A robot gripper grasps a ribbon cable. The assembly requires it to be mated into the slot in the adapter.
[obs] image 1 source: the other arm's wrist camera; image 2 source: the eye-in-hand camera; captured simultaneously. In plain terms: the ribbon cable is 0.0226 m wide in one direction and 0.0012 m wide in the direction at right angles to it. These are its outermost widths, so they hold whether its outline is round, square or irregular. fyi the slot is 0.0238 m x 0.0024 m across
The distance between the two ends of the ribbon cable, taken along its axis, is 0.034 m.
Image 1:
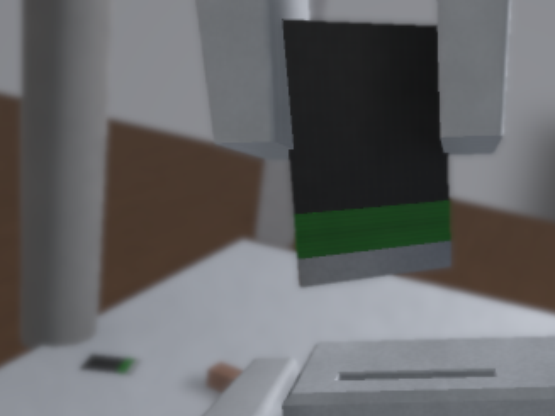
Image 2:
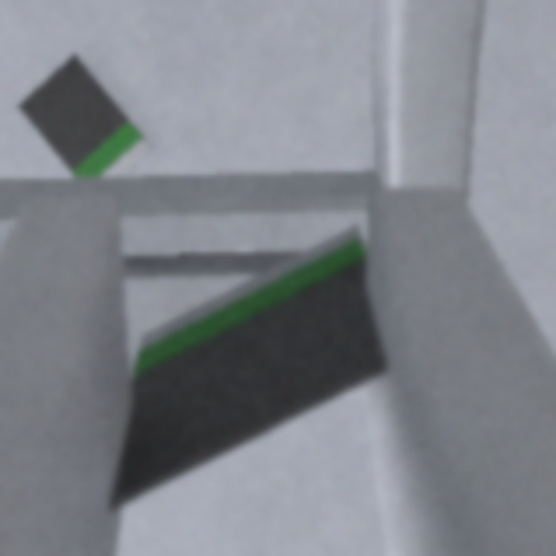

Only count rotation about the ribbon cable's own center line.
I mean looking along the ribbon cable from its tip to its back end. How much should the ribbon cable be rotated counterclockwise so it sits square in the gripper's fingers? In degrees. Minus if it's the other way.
26.6
